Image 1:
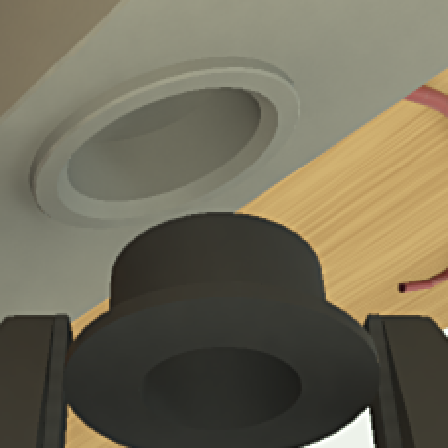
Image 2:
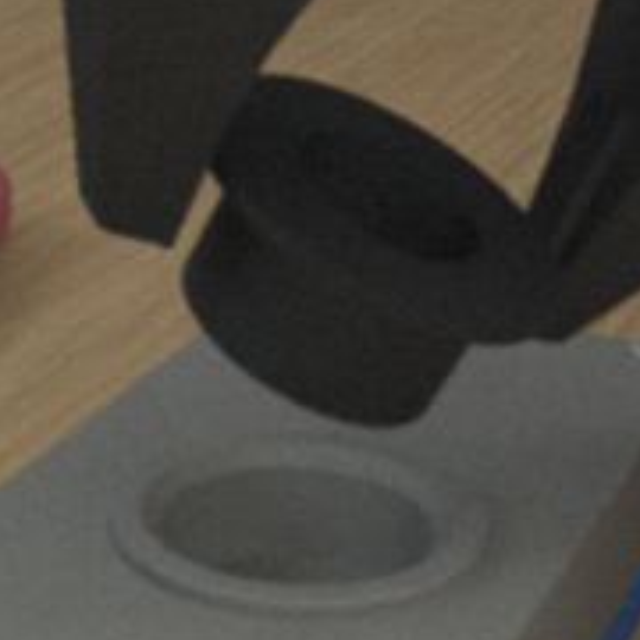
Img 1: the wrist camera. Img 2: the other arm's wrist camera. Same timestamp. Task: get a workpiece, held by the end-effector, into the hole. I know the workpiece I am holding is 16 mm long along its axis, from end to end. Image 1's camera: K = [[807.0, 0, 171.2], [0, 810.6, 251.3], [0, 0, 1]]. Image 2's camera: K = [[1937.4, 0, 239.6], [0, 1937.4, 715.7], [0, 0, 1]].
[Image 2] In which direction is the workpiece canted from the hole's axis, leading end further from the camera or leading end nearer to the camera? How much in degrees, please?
Further, 9.1 degrees
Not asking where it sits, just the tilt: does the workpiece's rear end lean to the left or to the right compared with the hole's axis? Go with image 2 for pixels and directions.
Right
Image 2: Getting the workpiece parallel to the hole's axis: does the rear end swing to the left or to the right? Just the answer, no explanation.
Left
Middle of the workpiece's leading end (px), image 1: (215, 283)
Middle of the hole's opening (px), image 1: (169, 160)
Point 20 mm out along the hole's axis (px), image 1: (218, 286)
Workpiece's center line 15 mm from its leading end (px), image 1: (219, 381)
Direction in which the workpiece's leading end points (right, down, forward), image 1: [0.00, -0.77, 0.64]
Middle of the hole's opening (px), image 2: (298, 509)
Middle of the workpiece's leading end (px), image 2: (309, 331)
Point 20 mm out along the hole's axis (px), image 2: (308, 327)
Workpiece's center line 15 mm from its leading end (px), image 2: (382, 208)
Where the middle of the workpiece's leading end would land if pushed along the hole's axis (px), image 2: (300, 508)
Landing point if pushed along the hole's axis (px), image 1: (168, 161)
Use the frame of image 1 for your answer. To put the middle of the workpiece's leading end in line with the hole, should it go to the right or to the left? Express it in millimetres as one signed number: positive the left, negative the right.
0
